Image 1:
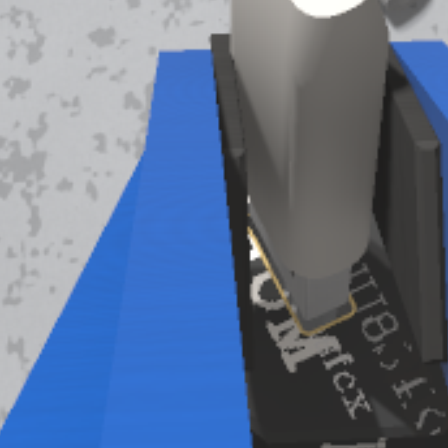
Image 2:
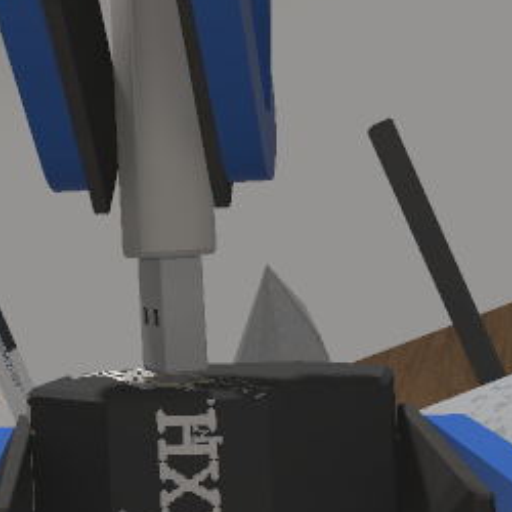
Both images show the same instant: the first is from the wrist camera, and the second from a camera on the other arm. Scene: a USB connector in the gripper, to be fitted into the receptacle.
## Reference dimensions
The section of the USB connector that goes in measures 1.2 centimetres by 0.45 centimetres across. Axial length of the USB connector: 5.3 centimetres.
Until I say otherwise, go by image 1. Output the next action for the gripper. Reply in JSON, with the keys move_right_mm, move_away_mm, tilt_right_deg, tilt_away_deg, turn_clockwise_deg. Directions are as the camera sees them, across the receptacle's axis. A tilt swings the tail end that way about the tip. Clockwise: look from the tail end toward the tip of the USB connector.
{"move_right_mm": 0.1, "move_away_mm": -0.2, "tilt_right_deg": 0, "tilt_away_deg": 0, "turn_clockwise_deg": 0}

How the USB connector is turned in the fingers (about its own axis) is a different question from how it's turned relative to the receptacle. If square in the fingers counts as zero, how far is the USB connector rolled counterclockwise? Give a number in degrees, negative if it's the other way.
23
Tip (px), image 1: x=297, y=256
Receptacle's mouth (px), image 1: x=298, y=263
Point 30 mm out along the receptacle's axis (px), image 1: x=305, y=111
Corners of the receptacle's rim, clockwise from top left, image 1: x=244, y=216, x=292, y=195, x=355, y=311, x=305, y=334
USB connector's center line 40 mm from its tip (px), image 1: x=305, y=42
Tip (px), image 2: x=174, y=369
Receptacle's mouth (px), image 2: x=175, y=379
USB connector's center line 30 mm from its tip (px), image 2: x=159, y=89
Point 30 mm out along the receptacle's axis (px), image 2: x=161, y=98
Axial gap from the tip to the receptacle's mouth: 0.1 cm
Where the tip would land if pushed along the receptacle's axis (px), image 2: x=175, y=379
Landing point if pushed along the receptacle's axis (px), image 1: x=297, y=260
